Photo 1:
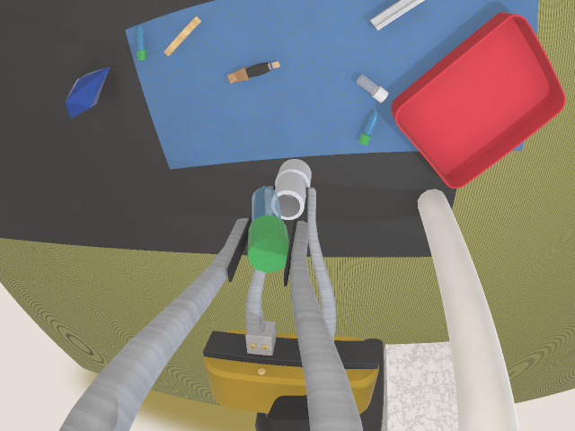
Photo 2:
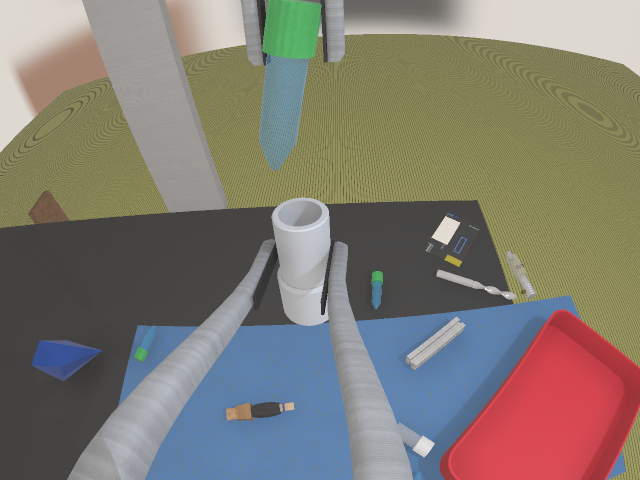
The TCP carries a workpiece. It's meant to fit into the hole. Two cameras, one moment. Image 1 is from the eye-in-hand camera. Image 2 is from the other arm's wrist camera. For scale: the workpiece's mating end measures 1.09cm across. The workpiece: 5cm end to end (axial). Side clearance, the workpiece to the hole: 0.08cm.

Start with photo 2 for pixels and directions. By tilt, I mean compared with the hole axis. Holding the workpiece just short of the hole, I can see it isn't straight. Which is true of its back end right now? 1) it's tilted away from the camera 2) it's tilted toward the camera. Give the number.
2
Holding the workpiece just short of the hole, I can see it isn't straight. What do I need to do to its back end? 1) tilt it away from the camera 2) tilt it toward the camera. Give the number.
1
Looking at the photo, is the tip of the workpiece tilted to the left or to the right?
To the left.
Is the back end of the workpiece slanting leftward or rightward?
It slants rightward.
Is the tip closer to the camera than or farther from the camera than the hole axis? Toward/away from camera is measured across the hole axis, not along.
Farther
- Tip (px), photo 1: (264, 189)
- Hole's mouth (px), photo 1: (287, 205)
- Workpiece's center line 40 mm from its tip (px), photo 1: (268, 238)
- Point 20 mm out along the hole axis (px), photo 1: (281, 227)
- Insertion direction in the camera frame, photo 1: [0.12, -0.49, 0.86]
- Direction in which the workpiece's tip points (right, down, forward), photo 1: [-0.10, -0.49, 0.87]
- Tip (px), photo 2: (274, 168)
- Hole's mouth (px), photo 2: (300, 212)
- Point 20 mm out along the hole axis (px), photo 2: (293, 149)
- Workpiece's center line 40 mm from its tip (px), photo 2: (290, 37)
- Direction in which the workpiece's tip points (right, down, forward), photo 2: [-0.16, 0.74, 0.65]
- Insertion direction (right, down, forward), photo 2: [0.05, 0.76, 0.64]
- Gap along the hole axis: 7.7 mm
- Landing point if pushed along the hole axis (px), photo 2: (277, 189)
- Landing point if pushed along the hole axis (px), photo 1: (267, 182)
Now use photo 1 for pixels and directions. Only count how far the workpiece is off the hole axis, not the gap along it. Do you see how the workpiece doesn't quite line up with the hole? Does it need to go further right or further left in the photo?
It needs to go further right.
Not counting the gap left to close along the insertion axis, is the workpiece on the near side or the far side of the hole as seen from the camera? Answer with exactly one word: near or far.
near
